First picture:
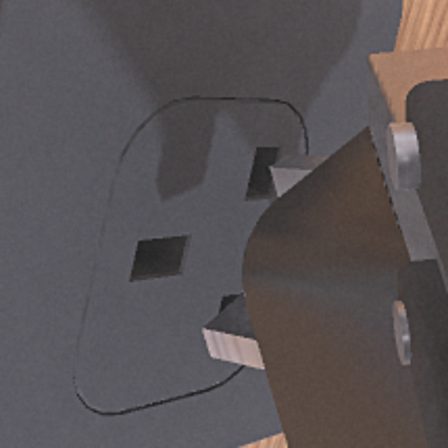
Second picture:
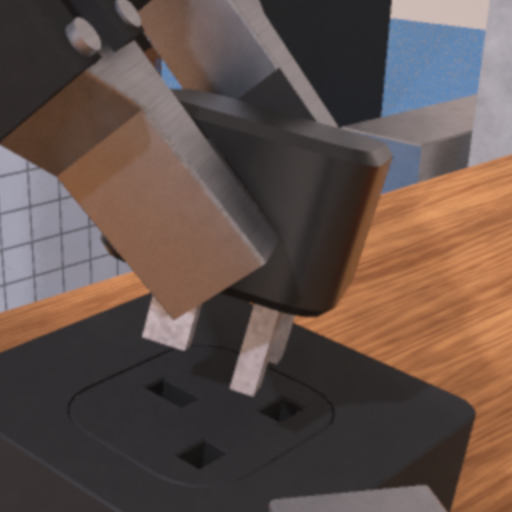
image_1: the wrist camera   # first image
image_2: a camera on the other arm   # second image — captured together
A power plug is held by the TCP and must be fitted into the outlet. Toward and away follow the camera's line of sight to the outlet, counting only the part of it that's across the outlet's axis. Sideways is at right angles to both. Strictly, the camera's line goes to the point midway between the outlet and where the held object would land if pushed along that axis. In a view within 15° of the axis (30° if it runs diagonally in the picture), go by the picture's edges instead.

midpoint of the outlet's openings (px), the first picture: (201, 252)
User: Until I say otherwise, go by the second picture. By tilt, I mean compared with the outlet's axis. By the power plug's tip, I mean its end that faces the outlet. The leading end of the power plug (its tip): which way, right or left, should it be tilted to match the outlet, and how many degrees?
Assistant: Right, 9°
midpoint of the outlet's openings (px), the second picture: (202, 408)
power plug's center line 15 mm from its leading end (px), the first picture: (354, 308)
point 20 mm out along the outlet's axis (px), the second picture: (213, 309)
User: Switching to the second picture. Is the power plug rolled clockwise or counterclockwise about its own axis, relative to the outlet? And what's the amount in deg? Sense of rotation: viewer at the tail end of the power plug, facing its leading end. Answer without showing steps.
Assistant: counterclockwise, 25 degrees
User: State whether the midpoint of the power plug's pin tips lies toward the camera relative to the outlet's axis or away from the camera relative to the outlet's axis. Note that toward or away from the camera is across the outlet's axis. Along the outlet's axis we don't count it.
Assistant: toward
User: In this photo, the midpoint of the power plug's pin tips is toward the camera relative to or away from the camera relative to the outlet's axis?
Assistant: toward
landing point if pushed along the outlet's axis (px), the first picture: (200, 259)
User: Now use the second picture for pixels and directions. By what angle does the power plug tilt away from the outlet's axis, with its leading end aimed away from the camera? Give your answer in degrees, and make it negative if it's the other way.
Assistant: -12
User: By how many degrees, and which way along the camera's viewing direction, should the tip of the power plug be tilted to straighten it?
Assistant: 12° away from the camera
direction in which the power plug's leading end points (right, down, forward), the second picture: [-0.24, 0.91, 0.34]
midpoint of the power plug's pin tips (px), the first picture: (260, 291)
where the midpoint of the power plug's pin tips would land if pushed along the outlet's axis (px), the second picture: (199, 411)
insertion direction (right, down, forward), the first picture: [-0.72, -0.21, 0.67]
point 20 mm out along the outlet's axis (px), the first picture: (312, 312)
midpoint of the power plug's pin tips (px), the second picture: (205, 357)
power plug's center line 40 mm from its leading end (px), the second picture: (269, 129)
